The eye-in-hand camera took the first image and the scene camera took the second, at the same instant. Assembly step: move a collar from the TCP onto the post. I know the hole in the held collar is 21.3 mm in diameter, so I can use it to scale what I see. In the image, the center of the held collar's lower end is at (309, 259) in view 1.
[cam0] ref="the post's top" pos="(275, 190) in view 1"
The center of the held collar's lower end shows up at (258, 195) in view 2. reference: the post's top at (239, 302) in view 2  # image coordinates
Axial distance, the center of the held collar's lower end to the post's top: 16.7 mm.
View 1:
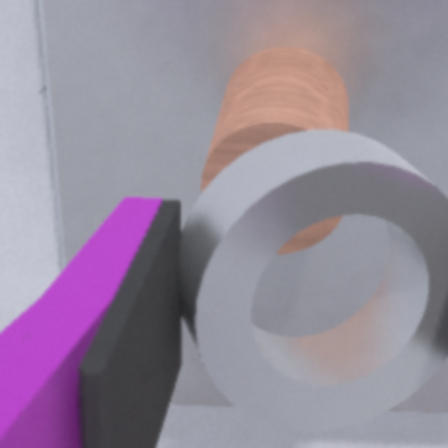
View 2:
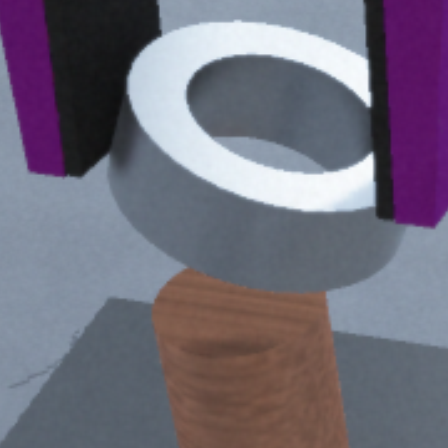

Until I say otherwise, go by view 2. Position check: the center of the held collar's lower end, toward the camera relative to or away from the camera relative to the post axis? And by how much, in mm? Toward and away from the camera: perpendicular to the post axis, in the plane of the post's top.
toward, 3.2 mm
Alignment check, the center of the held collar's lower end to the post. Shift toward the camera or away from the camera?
away
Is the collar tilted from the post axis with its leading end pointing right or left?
left
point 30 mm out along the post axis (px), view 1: (258, 314)
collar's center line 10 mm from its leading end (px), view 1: (337, 295)
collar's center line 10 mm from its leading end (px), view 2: (279, 125)
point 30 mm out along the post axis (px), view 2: (200, 86)
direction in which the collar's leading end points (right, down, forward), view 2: [-0.34, 0.76, 0.56]
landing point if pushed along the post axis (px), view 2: (278, 312)
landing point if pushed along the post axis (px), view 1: (313, 196)
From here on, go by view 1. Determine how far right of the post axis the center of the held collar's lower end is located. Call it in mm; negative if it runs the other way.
5.2
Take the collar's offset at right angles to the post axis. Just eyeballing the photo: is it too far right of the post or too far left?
It's too far right.
